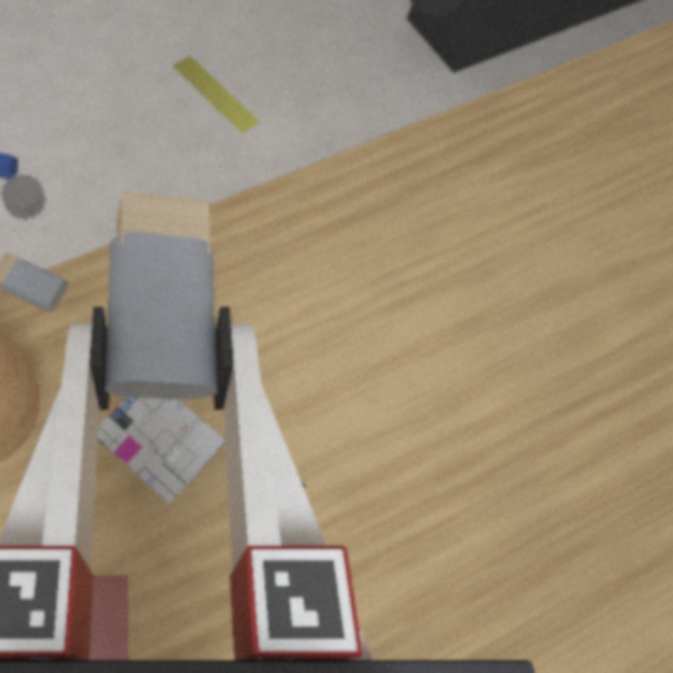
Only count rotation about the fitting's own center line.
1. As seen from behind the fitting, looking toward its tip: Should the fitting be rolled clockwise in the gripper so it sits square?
no
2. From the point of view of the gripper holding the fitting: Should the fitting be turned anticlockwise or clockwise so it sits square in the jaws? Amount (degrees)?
anticlockwise, 11 deg
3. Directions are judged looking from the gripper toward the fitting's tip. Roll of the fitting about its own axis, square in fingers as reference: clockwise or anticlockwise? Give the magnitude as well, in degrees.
clockwise, 11 deg
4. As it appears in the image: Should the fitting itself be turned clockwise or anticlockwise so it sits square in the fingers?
anticlockwise
